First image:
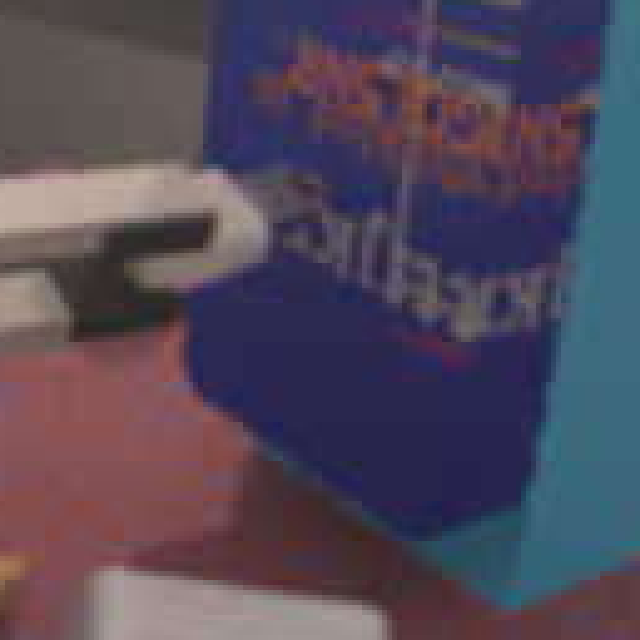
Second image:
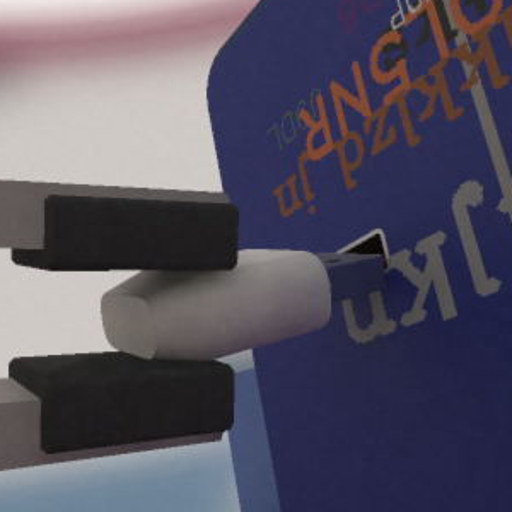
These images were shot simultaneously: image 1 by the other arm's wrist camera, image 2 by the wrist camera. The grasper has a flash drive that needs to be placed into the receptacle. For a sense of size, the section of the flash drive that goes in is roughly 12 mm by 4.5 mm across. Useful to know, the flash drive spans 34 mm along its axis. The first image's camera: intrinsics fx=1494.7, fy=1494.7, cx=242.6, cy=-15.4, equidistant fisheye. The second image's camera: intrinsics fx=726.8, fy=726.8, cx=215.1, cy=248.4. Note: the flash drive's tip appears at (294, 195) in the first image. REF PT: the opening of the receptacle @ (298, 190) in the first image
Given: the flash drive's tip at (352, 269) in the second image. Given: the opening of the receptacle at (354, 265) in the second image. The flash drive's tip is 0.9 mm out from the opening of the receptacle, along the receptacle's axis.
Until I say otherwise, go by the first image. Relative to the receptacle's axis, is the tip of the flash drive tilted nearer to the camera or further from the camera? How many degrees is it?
4° nearer

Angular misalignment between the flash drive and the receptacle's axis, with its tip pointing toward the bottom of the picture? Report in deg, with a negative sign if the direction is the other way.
-10

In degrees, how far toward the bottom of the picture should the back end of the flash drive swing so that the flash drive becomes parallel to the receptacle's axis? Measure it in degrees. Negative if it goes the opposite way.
-10

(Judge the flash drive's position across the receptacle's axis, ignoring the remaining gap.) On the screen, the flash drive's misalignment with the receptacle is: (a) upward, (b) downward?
(b) downward

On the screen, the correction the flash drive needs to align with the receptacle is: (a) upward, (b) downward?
(a) upward

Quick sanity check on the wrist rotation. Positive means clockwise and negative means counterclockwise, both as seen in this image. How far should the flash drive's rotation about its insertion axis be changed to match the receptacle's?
-22°
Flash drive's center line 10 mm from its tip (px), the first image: (248, 211)
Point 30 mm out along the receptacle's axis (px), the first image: (151, 207)
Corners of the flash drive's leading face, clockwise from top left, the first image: (277, 164), (318, 207), (312, 226), (272, 183)
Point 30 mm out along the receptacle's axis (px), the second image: (154, 265)
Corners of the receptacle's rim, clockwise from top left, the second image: (324, 263), (380, 231), (388, 267), (331, 295)
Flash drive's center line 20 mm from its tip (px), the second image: (232, 298)
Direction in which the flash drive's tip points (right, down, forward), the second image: [0.82, -0.16, 0.54]
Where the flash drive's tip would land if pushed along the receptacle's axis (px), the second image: (357, 269)
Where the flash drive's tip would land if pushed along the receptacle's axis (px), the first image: (299, 194)
